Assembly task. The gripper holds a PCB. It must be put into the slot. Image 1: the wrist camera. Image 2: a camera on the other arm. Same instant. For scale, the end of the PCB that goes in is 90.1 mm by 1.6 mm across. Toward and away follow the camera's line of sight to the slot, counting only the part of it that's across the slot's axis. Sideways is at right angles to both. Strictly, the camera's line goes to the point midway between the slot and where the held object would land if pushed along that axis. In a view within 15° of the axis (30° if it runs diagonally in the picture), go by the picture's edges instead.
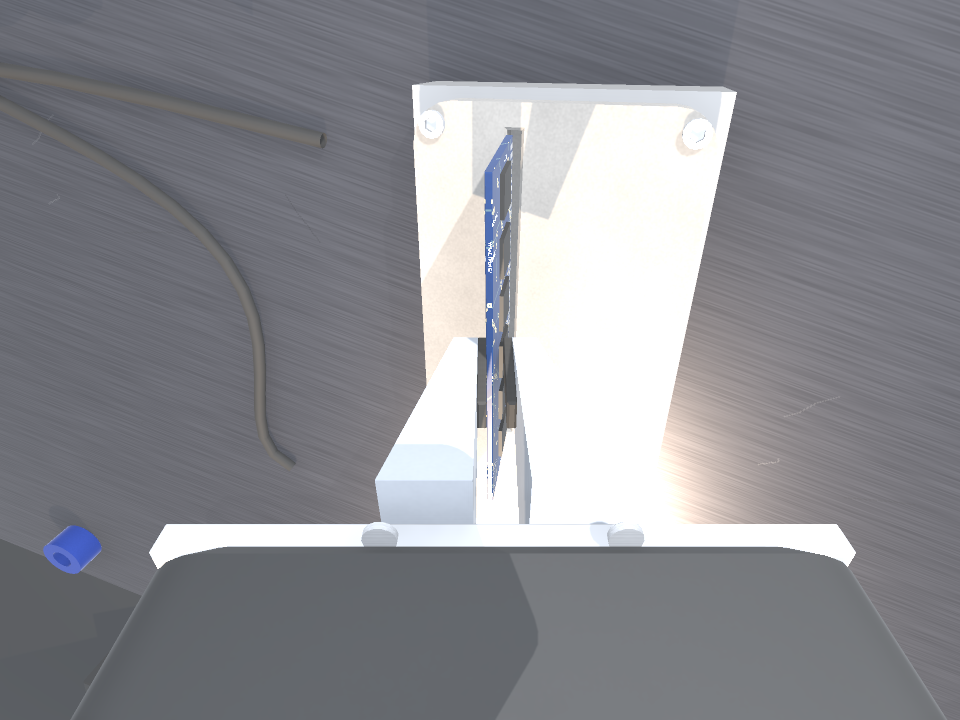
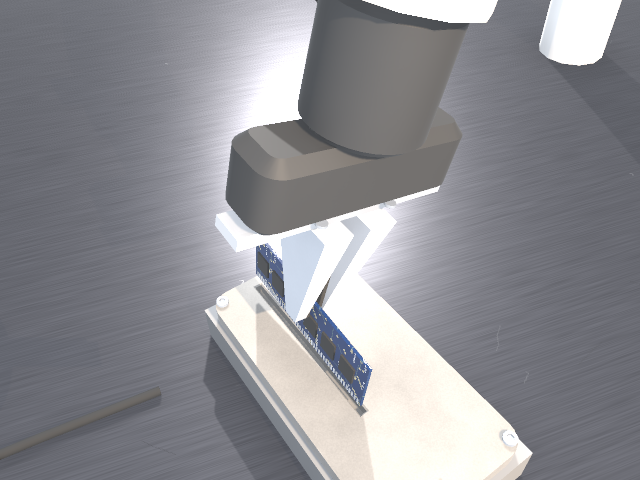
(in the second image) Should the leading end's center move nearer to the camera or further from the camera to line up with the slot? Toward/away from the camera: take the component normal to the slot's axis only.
Nearer

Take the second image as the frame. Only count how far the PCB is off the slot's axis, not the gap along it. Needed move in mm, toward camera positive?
1.4 mm

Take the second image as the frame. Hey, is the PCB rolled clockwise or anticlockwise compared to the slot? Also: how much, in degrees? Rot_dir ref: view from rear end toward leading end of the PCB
0 degrees

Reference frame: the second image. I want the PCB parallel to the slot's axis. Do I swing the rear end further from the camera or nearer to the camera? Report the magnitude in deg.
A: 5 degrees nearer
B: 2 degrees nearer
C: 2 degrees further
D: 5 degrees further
C

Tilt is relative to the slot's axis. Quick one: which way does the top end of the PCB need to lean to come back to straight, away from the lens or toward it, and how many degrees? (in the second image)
Away from the lens, 2°
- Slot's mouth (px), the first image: (508, 301)
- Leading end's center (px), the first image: (506, 305)
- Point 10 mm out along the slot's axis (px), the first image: (501, 316)
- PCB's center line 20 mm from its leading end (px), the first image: (496, 343)
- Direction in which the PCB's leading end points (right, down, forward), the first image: [0.16, -0.56, 0.81]
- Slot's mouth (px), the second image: (305, 343)
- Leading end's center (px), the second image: (304, 333)
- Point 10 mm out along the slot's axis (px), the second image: (305, 331)
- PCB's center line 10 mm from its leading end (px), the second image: (306, 322)
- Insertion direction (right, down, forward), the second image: [0.02, 0.71, 0.71]
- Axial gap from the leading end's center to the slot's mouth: 5.7 mm
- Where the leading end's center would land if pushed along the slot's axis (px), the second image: (305, 340)
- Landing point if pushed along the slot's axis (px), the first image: (510, 297)

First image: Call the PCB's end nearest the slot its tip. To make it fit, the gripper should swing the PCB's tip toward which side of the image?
Right
